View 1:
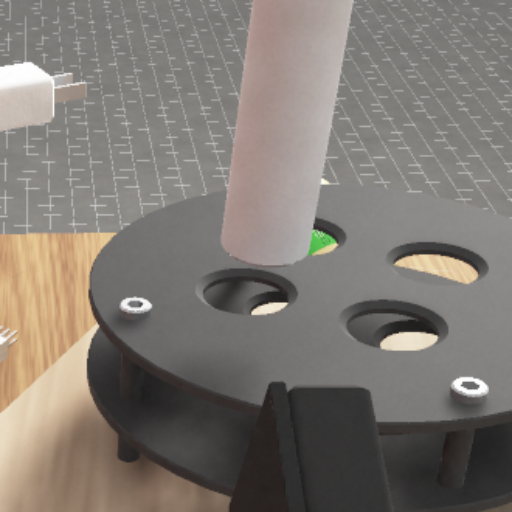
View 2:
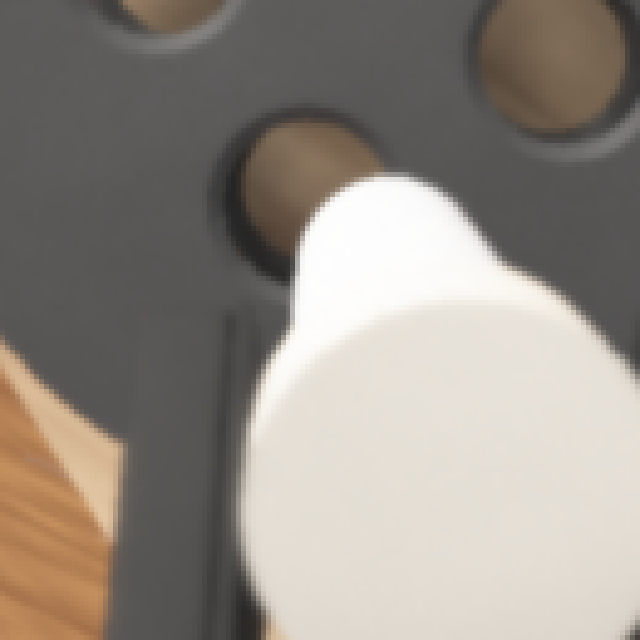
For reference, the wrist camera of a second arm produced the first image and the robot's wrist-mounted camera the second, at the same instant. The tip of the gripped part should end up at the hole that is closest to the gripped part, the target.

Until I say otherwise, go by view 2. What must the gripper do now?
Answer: Swing the gripped part's rear end 3.4° left, pivoting on its tip. Shift the gripped part 9.2 mm left and 4.3 mm toward the top of the picture. Then slide it straight in.
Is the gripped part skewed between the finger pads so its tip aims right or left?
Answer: left
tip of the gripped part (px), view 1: (264, 248)
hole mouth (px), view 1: (246, 290)
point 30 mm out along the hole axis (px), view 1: (259, 158)
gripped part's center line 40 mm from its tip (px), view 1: (293, 56)
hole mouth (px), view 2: (306, 207)
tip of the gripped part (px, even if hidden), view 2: (390, 268)
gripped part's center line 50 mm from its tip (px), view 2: (421, 374)
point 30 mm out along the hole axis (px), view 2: (283, 246)
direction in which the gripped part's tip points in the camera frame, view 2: [-0.06, -0.23, 0.97]
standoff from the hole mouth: 14.8 mm
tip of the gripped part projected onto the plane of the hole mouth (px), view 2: (392, 247)
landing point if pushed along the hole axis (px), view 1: (257, 312)
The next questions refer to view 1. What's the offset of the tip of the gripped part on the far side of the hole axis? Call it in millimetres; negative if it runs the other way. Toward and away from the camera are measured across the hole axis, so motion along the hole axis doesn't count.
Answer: -9.7
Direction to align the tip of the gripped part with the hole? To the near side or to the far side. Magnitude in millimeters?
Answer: far side, 9.7 mm
